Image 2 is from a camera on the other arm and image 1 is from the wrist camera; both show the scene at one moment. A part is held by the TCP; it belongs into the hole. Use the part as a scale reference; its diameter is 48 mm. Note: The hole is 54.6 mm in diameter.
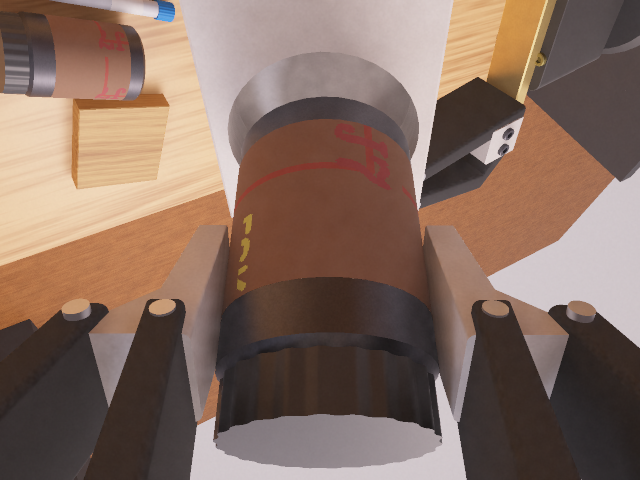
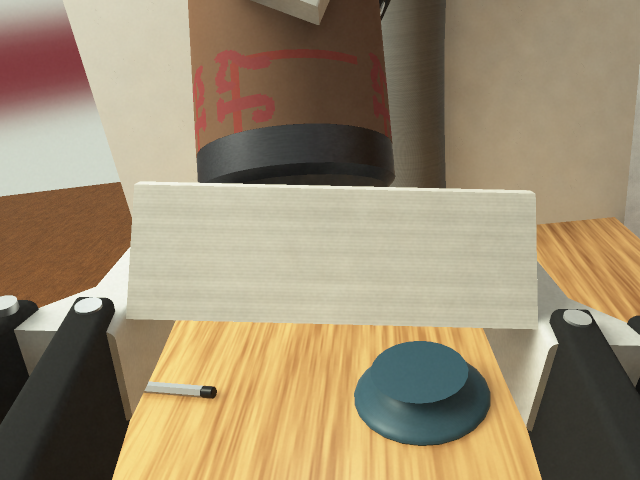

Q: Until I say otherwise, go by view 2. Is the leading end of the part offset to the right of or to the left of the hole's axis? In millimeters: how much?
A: 3.8 mm left
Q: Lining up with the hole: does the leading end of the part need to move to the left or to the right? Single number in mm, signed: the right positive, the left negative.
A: 3.8
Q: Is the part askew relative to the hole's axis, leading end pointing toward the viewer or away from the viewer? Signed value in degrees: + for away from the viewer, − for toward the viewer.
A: 0
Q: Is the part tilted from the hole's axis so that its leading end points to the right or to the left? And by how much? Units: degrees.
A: 6 degrees right
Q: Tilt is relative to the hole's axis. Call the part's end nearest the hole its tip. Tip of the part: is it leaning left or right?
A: Right.
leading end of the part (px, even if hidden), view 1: [325, 158]
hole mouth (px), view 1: [323, 139]
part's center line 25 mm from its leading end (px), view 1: [325, 228]
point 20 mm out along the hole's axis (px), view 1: [323, 188]
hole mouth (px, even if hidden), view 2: [313, 210]
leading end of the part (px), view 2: [298, 195]
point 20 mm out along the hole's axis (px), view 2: [315, 131]
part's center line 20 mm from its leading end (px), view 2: [292, 117]
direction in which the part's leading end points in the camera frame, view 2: [0.08, 0.99, -0.10]
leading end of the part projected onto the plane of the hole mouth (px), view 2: [297, 210]
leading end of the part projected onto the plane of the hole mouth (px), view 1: [325, 150]
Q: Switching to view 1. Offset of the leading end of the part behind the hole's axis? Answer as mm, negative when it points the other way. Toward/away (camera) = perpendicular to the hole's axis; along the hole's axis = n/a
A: 3.8
